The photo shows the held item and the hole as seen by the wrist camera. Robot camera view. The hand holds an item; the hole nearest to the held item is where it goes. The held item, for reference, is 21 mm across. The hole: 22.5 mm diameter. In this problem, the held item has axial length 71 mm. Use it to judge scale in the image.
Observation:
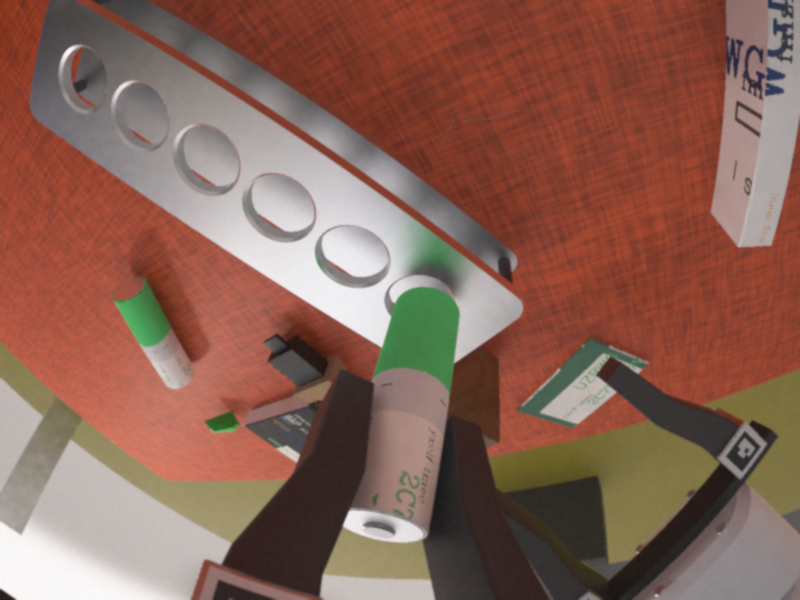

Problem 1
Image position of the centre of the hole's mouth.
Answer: (420, 304)
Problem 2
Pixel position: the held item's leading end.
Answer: (426, 311)
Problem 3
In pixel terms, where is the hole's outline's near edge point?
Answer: (424, 277)
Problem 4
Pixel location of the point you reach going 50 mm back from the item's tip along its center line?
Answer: (397, 450)
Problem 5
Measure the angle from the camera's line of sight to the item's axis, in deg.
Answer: 43 deg
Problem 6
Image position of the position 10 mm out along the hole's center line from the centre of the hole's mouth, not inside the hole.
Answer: (417, 325)
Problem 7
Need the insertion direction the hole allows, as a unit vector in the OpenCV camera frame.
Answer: [0.13, -0.66, 0.74]
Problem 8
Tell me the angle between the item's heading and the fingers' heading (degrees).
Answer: 16 deg
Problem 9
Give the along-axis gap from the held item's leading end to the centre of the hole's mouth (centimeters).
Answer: 0.63 cm
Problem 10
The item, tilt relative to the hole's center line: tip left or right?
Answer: right
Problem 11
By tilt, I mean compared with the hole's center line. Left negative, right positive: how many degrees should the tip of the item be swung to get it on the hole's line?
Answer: -3°
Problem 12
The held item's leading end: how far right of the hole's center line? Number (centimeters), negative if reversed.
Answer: 0.23
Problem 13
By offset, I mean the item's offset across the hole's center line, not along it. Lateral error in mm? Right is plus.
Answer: 2.3 mm
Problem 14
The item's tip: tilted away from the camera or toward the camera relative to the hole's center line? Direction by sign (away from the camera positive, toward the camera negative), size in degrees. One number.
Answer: 0
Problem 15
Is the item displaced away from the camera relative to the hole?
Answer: No
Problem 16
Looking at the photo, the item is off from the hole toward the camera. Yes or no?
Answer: Yes
